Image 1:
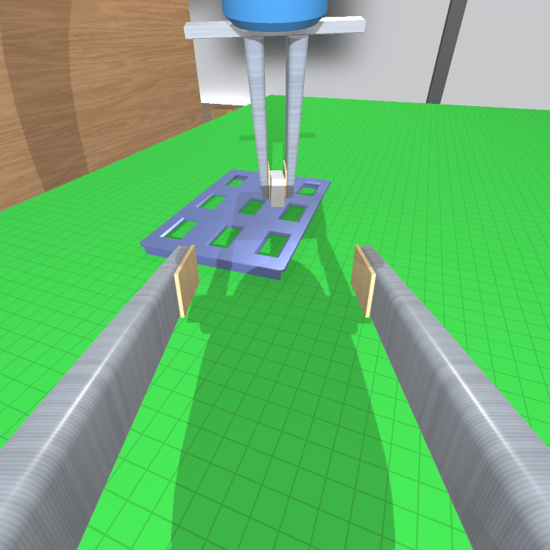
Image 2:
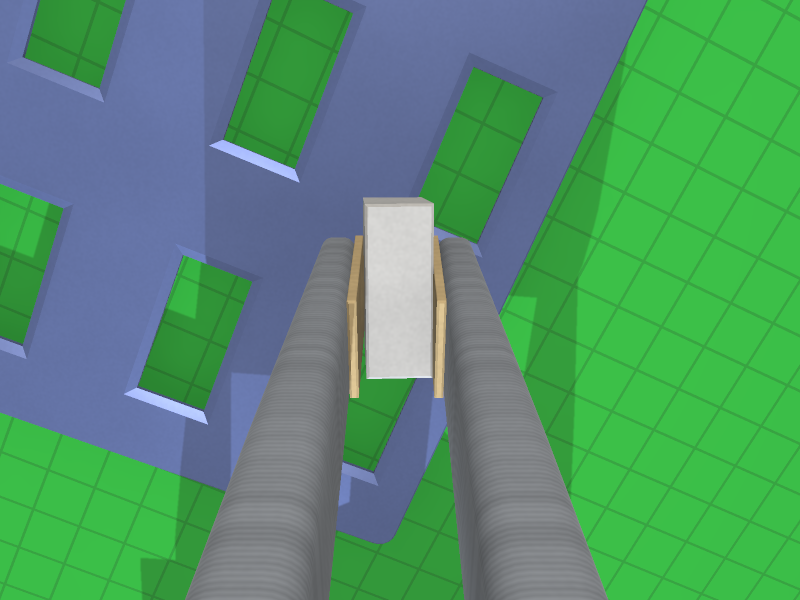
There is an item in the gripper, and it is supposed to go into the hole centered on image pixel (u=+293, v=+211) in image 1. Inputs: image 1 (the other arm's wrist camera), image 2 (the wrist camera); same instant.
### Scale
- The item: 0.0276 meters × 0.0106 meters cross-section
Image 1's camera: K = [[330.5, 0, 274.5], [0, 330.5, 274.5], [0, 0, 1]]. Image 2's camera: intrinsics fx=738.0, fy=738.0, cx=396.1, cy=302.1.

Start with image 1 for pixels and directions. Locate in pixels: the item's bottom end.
[276, 201]

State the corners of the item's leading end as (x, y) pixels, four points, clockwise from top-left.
[269, 196], [280, 196], [283, 207], [271, 207]

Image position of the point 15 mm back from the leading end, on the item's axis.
[276, 183]

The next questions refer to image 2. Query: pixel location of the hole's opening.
[476, 158]

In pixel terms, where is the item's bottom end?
[392, 272]

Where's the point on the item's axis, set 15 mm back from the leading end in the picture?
[397, 285]

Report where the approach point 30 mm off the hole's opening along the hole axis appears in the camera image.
[499, 174]

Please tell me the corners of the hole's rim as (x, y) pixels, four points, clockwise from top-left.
[474, 66], [544, 97], [477, 245], [410, 217]

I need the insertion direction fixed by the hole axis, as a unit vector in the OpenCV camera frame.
[-0.02, -0.27, 0.96]

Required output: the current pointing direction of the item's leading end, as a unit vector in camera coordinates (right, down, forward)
[-0.06, -0.18, 0.98]

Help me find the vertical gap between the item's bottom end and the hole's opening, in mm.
19 mm

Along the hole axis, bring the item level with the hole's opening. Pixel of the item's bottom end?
[390, 251]

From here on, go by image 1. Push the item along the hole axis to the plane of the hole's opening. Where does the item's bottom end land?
[276, 222]

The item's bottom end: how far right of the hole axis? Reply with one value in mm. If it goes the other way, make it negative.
-15

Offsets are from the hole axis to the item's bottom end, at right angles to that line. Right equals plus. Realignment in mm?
15 mm

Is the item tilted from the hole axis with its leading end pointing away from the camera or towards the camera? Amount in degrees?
Towards, 5 deg

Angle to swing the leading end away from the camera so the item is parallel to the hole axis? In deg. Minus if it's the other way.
5

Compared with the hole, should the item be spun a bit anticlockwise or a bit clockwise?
clockwise

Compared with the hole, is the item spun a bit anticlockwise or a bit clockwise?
anticlockwise

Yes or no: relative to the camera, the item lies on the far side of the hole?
No

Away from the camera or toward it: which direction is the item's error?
Toward the camera.

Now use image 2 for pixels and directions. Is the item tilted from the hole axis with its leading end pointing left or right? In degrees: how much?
Left, 2 deg

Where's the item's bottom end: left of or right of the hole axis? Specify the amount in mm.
Left, 17 mm

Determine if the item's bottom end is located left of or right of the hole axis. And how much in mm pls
Left, 17 mm
